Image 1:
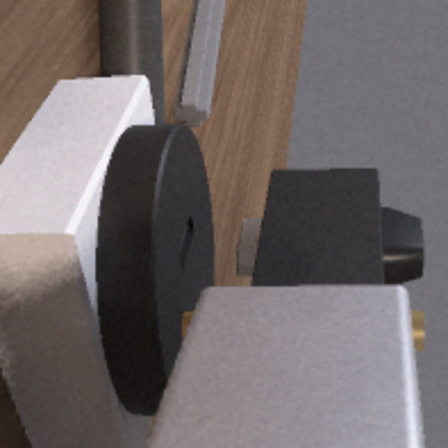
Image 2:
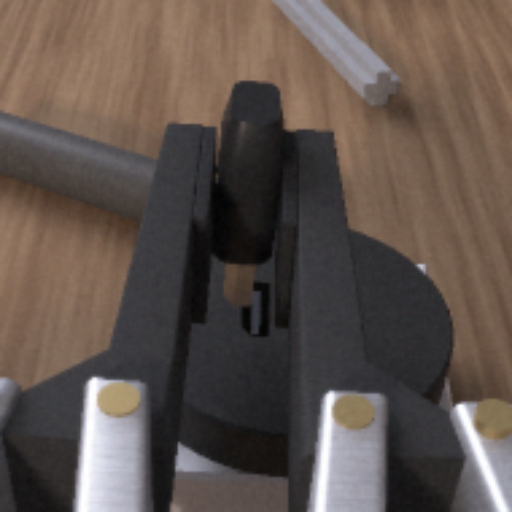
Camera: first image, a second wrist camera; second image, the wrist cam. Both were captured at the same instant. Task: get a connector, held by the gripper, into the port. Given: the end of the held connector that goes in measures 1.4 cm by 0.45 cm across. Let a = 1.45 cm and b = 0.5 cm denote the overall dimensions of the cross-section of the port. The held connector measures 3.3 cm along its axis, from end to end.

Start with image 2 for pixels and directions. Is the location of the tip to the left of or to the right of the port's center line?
left
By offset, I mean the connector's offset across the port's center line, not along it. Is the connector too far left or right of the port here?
left
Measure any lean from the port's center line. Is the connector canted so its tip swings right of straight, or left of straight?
Left
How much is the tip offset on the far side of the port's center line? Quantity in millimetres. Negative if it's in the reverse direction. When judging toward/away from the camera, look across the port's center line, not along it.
-5.9
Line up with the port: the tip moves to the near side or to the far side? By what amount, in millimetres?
far side, 5.9 mm
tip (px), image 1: (240,243)
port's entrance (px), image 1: (186,241)
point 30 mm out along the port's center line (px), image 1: (343,238)
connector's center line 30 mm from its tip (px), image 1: (405,247)
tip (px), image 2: (238,278)
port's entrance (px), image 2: (255,308)
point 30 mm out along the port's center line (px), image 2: (265,163)
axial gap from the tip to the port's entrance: 11.5 mm
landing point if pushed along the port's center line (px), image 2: (235,330)
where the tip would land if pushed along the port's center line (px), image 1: (179,244)
